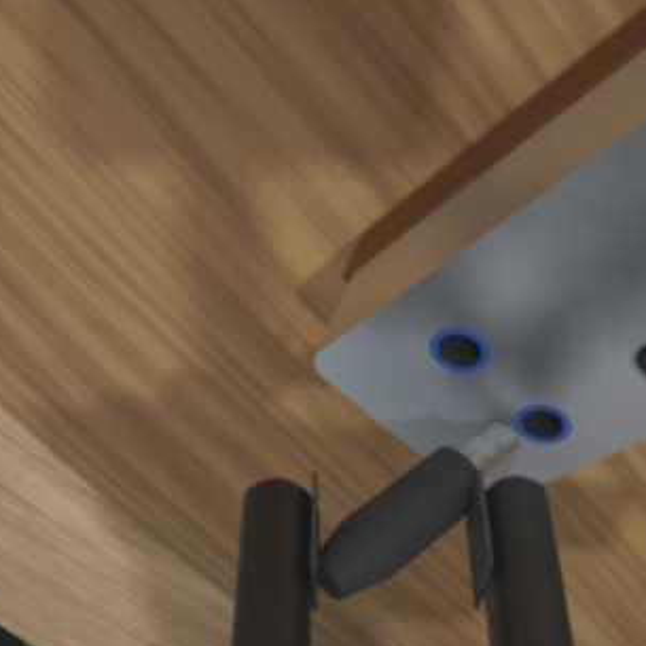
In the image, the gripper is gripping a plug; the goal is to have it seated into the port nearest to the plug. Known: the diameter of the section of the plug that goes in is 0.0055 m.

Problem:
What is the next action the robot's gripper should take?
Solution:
Swing the plug's back end 30° right and 3° to the far side, pivoting on its tip. Shift the plug 4.6 mm right and 2.4 mm to the near side. Then guide it straight in.

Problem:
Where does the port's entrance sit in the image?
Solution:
(542, 424)

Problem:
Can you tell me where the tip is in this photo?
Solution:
(508, 435)

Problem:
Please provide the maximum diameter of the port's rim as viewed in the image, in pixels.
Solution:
43

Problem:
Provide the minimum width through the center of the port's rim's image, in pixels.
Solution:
28

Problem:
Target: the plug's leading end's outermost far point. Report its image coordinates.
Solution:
(506, 443)

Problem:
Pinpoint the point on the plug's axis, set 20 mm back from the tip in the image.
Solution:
(413, 512)

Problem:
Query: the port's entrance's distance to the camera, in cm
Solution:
11.9 cm

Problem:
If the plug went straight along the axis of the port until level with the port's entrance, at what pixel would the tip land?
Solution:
(509, 429)

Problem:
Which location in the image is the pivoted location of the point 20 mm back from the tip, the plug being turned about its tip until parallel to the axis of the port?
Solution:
(482, 548)

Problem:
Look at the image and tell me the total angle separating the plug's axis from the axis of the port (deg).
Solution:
30
